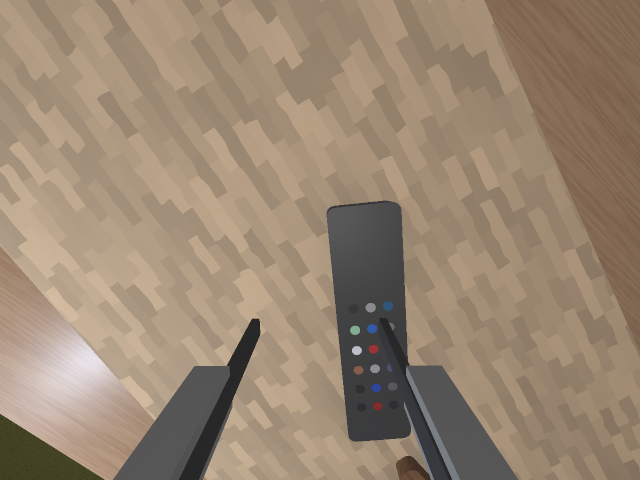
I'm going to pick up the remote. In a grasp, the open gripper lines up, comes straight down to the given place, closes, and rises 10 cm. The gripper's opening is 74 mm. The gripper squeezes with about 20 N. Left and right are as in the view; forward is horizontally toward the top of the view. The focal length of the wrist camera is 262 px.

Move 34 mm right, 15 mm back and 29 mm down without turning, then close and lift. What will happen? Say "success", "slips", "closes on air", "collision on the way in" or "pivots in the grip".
success

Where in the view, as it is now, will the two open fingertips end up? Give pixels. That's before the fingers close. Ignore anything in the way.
[315, 324] and [414, 324]

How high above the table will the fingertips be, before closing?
8 mm

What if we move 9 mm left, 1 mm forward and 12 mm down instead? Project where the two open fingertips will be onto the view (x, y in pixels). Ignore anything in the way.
[251, 315] and [361, 315]

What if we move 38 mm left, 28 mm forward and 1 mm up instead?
[196, 284] and [318, 283]
